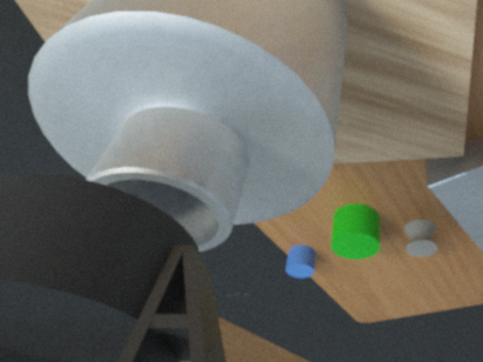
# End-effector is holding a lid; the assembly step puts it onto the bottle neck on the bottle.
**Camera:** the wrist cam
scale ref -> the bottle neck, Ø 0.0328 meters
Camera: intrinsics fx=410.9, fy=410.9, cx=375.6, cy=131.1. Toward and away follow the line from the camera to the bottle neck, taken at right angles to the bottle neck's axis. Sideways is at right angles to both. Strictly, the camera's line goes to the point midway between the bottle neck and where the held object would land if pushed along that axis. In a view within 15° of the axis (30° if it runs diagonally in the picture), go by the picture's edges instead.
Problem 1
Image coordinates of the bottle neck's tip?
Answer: [157, 217]
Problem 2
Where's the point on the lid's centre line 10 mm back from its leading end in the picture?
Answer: [60, 296]
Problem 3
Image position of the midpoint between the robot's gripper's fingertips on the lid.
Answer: [73, 261]
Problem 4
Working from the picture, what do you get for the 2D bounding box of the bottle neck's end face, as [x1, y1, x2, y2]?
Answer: [82, 172, 228, 253]
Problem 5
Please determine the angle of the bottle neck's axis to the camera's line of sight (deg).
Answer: 59
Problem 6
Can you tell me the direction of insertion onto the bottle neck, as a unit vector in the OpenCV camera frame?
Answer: [0.00, -0.68, 0.73]
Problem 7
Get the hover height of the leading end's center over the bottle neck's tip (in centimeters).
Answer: 1.53
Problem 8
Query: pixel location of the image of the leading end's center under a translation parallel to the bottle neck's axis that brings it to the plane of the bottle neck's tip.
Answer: [129, 175]
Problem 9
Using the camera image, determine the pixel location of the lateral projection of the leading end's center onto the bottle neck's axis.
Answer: [128, 281]
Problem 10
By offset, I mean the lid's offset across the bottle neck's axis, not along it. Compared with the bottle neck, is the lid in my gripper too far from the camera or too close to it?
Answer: It's too close to the camera.
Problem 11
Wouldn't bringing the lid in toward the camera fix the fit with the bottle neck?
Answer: No
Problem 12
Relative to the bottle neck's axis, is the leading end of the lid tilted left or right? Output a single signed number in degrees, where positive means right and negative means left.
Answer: 0
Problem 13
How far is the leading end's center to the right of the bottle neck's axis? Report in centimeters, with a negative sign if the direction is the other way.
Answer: -0.88
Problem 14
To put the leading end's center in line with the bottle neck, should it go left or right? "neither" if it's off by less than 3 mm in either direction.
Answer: Right
